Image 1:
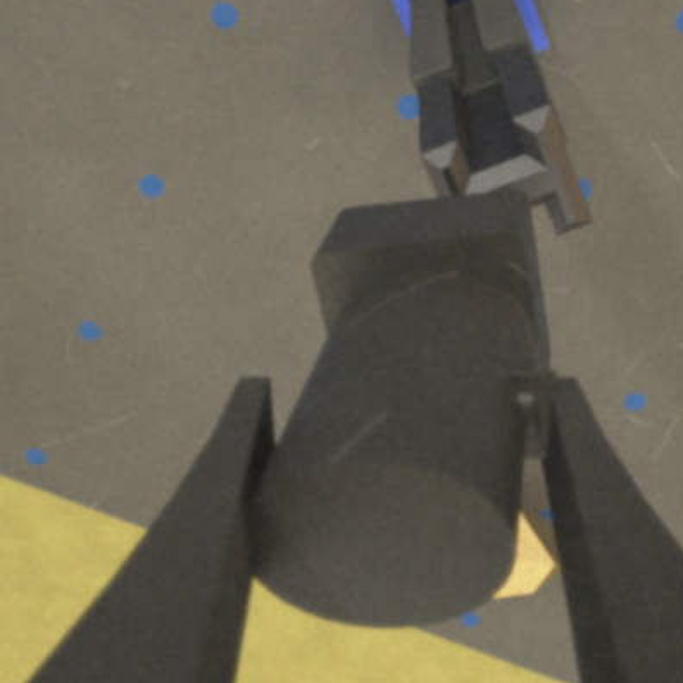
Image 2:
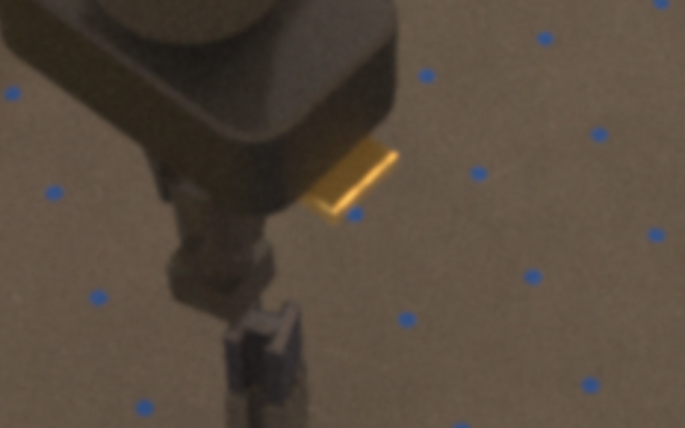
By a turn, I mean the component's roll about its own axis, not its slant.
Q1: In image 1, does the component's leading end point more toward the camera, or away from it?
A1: away
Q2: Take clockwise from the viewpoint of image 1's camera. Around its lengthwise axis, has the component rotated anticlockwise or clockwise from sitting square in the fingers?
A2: anticlockwise
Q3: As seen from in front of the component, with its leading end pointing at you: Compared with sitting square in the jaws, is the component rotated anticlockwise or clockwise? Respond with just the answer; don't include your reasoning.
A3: clockwise
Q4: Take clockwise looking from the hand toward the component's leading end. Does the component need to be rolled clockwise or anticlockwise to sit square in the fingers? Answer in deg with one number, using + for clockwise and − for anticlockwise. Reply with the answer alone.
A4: 10.3
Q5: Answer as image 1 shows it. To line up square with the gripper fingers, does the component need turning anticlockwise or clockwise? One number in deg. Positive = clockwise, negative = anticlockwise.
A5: 10.3
